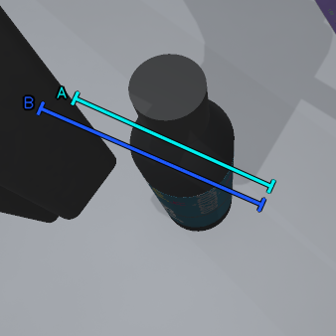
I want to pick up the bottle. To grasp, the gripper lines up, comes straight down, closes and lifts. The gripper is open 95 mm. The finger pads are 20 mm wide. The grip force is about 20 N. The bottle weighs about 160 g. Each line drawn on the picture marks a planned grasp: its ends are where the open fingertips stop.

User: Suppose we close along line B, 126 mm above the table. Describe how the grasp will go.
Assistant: It slips out as the fingers close.
